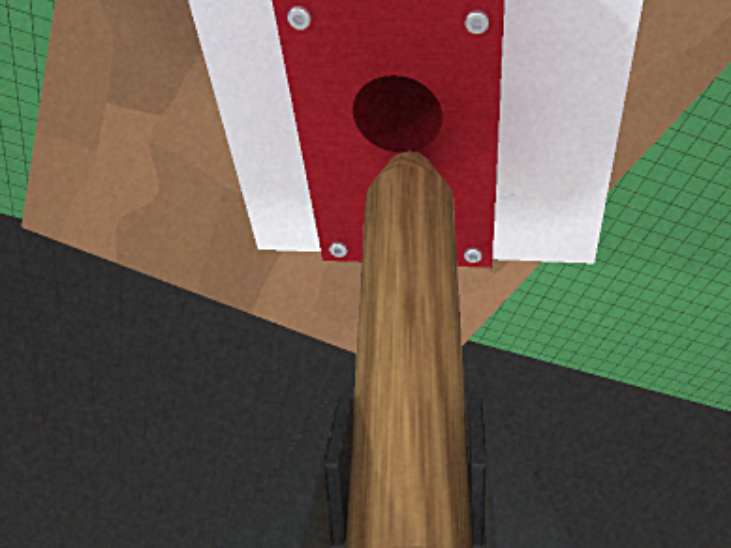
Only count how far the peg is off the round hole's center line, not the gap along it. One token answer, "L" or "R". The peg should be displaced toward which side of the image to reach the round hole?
L

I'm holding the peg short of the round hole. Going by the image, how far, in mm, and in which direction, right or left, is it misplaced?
5.2 mm, right

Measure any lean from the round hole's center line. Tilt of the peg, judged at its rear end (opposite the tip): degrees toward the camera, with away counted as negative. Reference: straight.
2°

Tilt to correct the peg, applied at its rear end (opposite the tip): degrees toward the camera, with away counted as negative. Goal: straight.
-2°

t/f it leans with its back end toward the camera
true

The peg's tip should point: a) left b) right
b

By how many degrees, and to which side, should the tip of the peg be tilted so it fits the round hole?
6° to the right

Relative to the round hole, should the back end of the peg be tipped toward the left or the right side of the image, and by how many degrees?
Toward the left side, 6 degrees

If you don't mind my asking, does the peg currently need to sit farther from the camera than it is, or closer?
closer
